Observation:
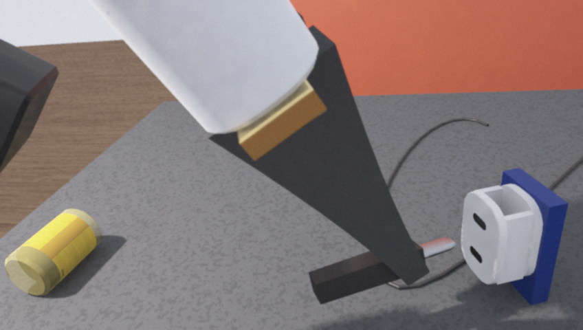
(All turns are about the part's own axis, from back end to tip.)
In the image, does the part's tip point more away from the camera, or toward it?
away
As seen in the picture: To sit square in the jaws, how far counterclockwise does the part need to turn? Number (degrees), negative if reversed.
-15
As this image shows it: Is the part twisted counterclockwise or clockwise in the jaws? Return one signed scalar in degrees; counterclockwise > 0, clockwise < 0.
15
